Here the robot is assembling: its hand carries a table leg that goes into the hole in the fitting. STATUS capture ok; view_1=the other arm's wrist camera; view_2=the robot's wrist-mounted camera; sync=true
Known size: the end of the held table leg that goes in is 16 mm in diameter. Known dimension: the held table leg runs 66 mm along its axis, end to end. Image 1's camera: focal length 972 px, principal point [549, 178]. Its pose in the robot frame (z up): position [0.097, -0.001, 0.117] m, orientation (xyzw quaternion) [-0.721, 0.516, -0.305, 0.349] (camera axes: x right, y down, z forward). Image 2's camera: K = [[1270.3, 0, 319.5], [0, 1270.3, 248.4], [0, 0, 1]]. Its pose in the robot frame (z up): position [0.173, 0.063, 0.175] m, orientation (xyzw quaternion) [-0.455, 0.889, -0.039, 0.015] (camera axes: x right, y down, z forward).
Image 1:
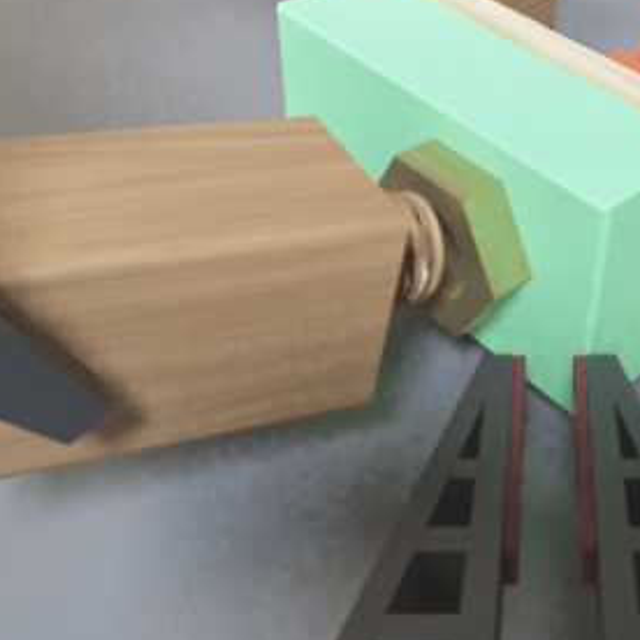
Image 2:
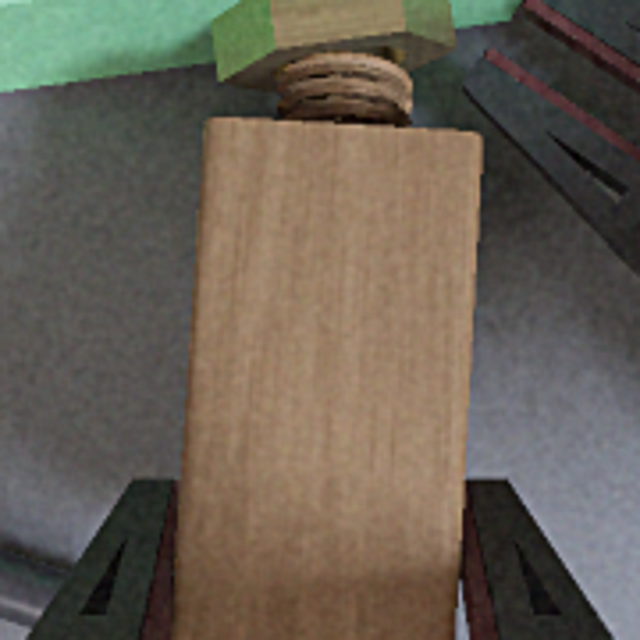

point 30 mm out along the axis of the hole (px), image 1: [241, 347]
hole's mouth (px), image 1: [426, 248]

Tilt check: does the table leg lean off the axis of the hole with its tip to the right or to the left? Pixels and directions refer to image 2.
right
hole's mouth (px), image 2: [338, 65]
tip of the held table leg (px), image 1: [416, 245]
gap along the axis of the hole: 2.3 mm

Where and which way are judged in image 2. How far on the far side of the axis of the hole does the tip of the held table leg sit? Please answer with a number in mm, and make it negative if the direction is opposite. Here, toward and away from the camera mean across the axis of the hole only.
-2.0
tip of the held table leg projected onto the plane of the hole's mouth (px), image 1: [429, 239]
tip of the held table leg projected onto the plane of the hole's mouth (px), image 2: [343, 61]

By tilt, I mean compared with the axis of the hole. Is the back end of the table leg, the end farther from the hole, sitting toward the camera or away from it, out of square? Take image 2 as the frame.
Toward the camera

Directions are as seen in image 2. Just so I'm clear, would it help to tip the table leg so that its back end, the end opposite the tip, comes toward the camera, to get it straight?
No
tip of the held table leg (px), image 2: [346, 80]
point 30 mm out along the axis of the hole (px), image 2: [375, 316]
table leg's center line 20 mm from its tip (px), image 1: [280, 264]
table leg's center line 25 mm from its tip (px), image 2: [334, 285]
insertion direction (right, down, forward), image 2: [-0.14, -0.99, 0.08]
